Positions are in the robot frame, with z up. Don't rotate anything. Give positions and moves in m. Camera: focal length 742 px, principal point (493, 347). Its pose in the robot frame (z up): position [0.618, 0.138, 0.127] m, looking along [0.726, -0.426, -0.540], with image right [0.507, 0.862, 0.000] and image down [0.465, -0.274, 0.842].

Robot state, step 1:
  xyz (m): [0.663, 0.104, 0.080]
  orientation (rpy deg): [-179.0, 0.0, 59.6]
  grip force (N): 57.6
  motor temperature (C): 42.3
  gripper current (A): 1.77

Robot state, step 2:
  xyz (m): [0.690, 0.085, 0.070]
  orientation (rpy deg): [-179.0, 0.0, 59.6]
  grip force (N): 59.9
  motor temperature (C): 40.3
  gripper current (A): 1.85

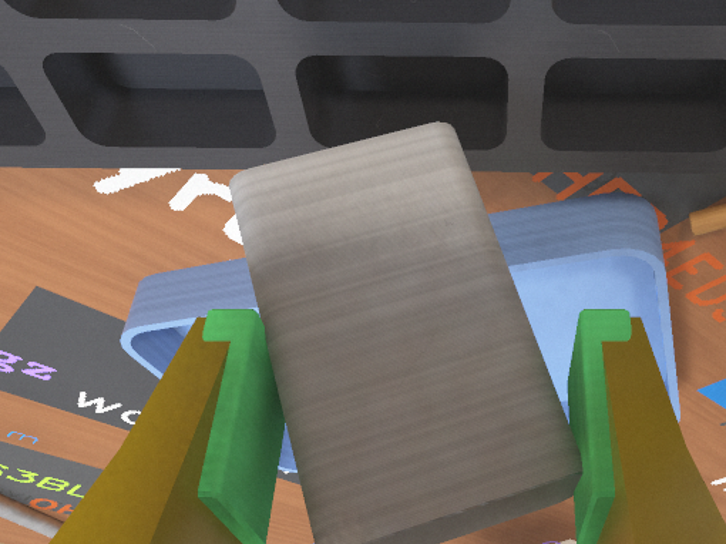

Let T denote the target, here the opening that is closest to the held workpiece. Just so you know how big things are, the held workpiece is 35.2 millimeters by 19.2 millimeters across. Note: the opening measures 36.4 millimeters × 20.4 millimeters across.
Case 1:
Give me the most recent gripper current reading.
1.85 A
